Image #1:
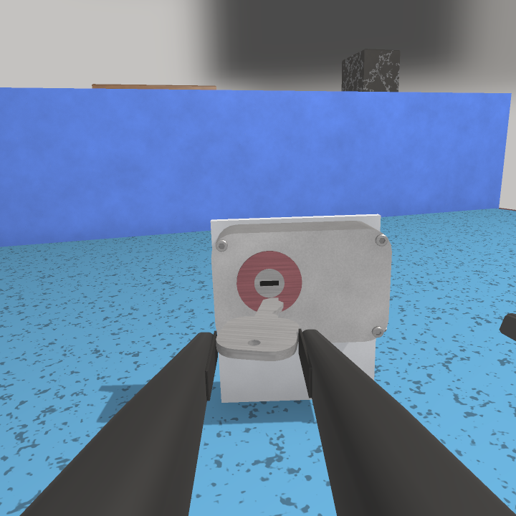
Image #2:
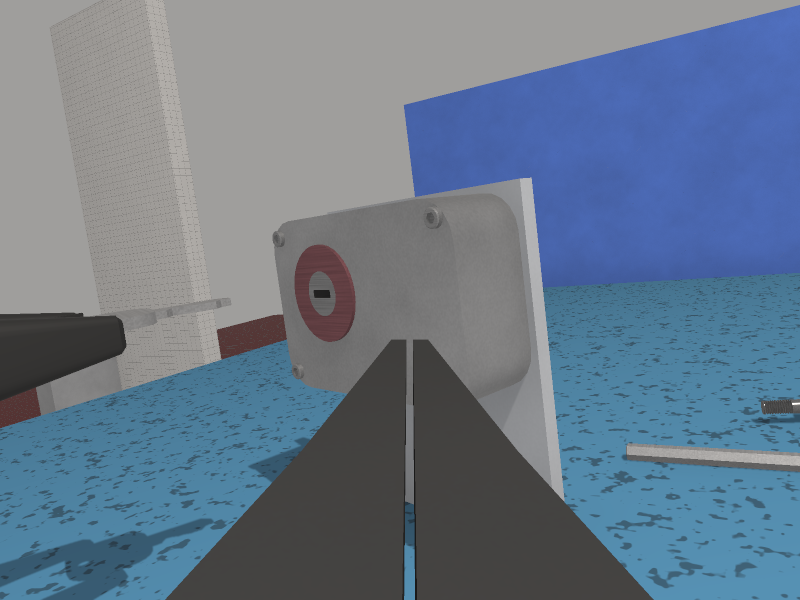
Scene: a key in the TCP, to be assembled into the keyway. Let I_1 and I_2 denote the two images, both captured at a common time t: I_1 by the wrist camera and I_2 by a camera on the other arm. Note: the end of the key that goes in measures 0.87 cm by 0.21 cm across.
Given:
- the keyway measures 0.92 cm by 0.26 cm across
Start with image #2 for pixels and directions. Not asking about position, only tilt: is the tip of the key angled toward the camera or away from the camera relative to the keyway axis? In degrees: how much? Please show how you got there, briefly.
Tip at (229, 301)
20 mm back along its center line: (157, 314)
If it were straight, that would be at (162, 313)
The difference has a component of 5.7 px away from the camera
At about 1.39 px/mm, that's 5.7 / 1.39 = 4.1 mm
Its tail end leans asin(4.1 / 20) = 12° that way, so its tip points toward the camera
So: toward, 12°
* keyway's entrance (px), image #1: (269, 283)
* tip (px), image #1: (275, 300)
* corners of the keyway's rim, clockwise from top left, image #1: (259, 281), (278, 280), (278, 285), (260, 286)
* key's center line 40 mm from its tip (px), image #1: (255, 344)
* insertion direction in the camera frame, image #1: [-0.01, -0.24, 0.97]
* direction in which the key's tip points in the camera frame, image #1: [0.20, -0.25, 0.95]
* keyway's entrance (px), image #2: (321, 293)
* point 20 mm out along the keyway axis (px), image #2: (268, 304)
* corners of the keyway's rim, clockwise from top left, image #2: (313, 290), (329, 289), (330, 297), (314, 297)
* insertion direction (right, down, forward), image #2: [0.74, -0.17, 0.66]
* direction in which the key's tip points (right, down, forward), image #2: [0.86, -0.17, 0.49]
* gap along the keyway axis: 32.9 mm
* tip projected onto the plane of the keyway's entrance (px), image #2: (322, 284)
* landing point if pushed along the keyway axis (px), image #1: (271, 277)
